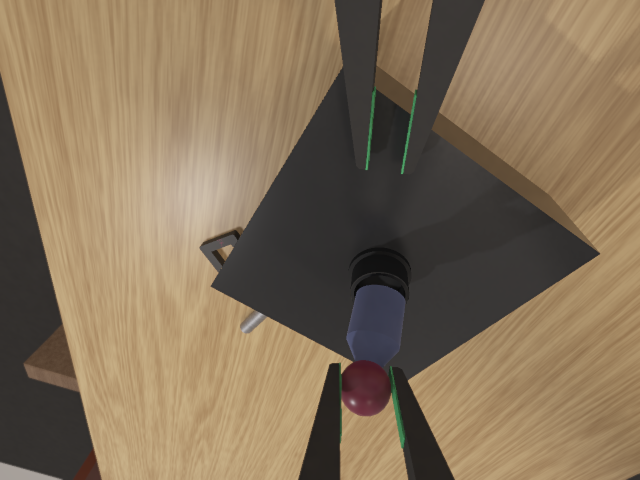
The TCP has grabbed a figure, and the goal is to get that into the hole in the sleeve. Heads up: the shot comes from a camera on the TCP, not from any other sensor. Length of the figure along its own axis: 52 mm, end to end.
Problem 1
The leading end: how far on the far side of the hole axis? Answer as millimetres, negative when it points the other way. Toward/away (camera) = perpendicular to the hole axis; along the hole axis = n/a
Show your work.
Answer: Leading end at [380, 298], hole at [379, 295]
Gap along the axis ≈ 5.5 mm
Pushed straight in, it lands at [380, 290]
Its miss has a component of 4.9 px towards the camera
Scale that way ≈ 1.52 px/mm
Offset = 4.9 / 1.52 = 3.2 mm
Answer: -3.2
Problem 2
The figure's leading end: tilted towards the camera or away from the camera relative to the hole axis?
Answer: Towards
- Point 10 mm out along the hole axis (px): [379, 309]
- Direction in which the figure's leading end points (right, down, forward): [0.26, -0.74, 0.62]
